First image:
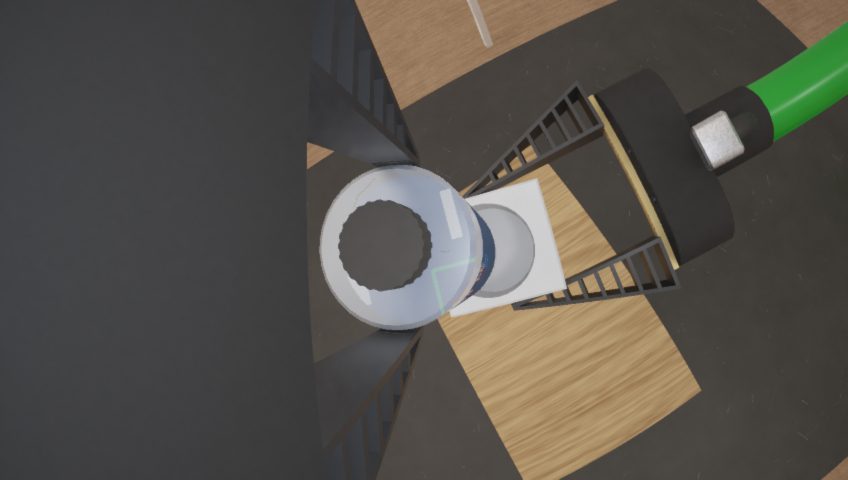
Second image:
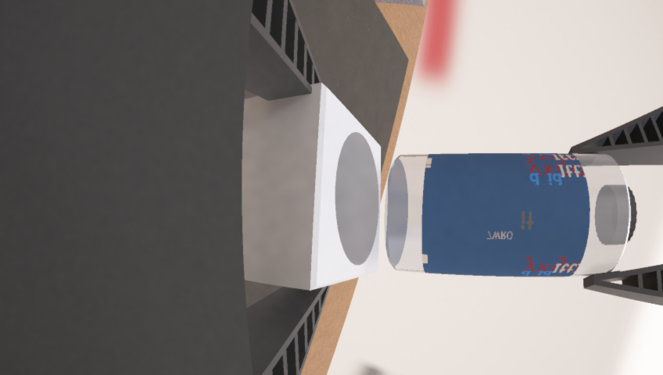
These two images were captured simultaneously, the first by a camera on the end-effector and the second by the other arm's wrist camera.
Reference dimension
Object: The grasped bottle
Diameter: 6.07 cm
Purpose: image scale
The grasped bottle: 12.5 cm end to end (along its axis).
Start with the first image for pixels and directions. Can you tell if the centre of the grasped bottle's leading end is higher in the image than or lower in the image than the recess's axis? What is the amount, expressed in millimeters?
Lower, 1 mm
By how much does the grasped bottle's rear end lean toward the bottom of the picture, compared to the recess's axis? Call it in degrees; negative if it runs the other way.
-2
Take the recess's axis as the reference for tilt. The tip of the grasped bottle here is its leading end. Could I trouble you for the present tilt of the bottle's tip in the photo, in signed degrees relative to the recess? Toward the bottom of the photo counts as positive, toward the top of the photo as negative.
+2°
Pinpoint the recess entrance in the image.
(487, 250)
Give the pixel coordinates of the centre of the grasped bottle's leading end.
(449, 253)
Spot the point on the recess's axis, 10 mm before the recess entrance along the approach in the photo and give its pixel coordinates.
(486, 250)
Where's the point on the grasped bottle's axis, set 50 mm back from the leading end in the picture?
(431, 251)
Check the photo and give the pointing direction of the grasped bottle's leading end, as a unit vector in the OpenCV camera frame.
[0.25, 0.05, 0.97]
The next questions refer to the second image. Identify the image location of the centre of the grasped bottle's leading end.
(398, 212)
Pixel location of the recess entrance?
(361, 198)
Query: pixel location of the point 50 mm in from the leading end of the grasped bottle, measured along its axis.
(494, 214)
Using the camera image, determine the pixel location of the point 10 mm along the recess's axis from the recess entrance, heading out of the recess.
(382, 198)
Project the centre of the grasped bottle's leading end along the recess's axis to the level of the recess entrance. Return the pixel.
(374, 212)
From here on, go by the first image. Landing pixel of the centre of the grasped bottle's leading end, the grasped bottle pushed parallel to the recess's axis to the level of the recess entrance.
(453, 252)
